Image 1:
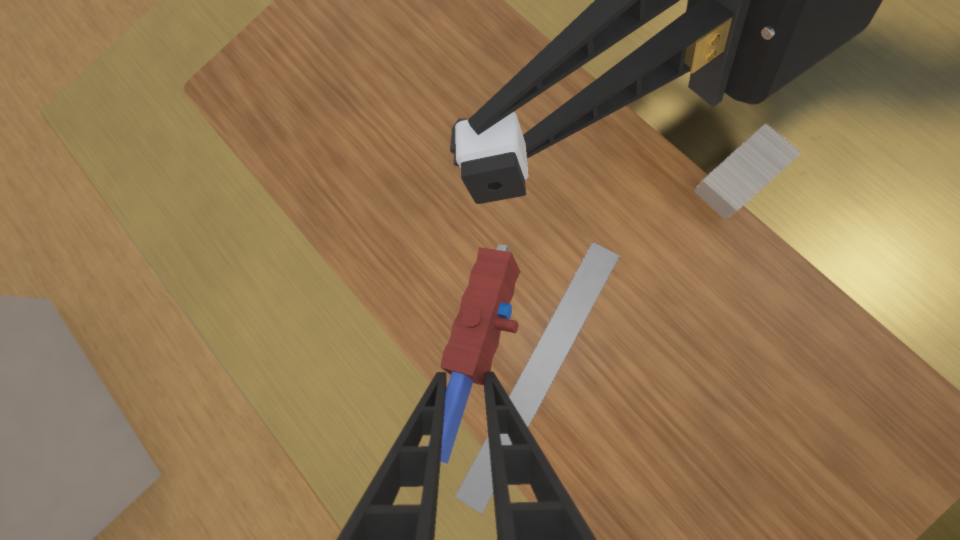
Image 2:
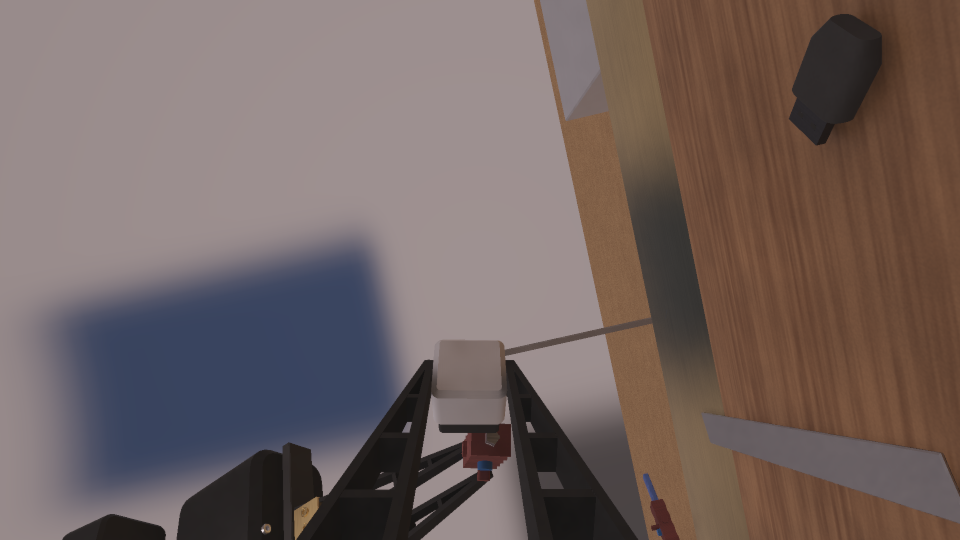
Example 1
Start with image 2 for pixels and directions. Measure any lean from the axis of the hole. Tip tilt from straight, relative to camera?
19° toward the camera.
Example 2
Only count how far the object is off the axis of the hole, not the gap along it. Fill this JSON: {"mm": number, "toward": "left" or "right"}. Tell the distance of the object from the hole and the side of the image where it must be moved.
{"mm": 9.1, "toward": "left"}
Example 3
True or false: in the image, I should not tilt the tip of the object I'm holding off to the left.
False
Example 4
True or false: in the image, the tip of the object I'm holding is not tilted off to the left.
True
